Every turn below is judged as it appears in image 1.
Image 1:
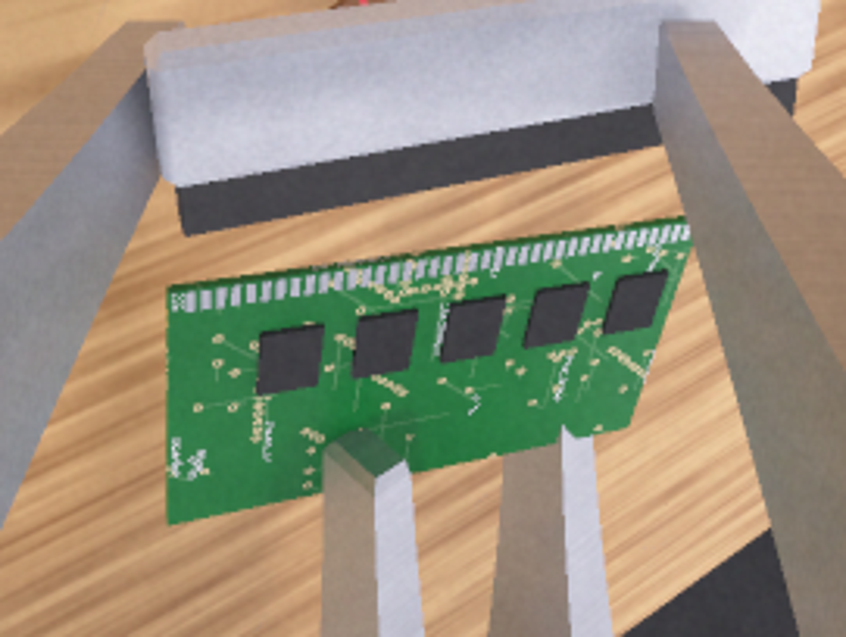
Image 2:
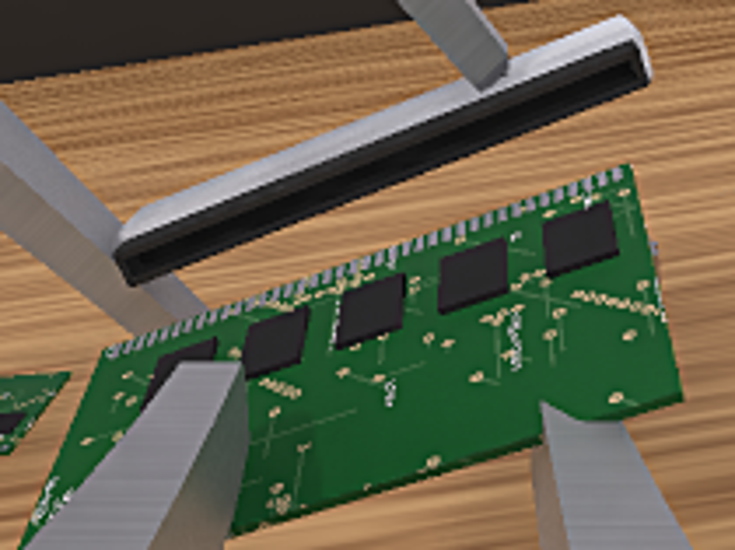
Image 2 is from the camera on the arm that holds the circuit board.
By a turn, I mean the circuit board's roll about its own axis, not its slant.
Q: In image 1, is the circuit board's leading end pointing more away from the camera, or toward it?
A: Toward
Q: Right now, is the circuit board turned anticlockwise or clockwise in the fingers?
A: Clockwise
